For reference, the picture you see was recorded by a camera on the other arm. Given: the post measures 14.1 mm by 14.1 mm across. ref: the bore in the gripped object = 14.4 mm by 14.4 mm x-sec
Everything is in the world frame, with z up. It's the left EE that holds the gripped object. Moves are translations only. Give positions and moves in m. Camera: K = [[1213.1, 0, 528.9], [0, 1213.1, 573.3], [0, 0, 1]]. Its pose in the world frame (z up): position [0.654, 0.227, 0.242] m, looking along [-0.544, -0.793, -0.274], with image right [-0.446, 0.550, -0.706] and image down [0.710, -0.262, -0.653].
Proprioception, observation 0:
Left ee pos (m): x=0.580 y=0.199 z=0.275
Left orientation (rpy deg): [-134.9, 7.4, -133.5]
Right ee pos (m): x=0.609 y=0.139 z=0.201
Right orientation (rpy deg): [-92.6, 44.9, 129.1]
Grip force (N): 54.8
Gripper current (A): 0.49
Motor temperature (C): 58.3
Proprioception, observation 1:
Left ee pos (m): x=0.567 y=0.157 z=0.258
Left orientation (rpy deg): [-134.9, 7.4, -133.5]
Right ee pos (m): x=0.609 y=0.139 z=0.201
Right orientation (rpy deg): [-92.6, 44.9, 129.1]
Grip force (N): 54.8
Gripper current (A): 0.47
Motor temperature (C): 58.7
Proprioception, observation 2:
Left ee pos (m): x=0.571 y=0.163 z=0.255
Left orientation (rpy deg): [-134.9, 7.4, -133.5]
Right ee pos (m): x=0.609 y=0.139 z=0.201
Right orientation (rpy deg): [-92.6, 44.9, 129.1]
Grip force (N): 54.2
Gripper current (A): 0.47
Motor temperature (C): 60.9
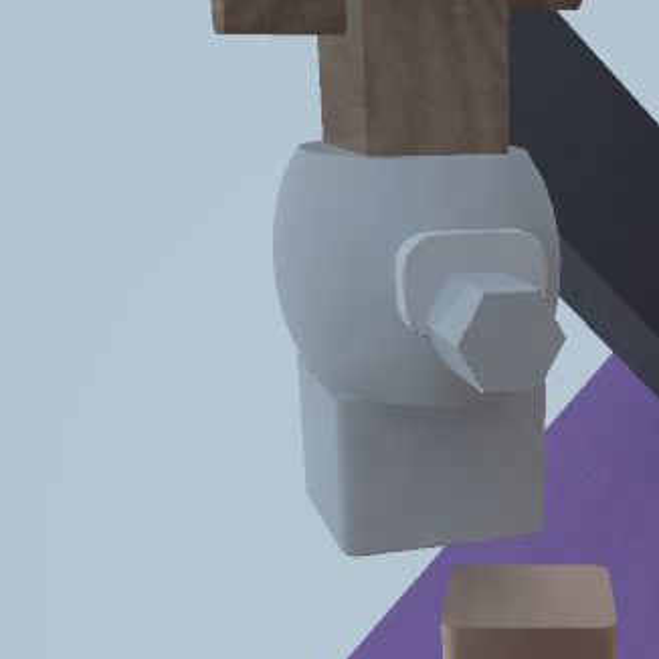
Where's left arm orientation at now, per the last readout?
[-134.9, 7.4, -133.5]
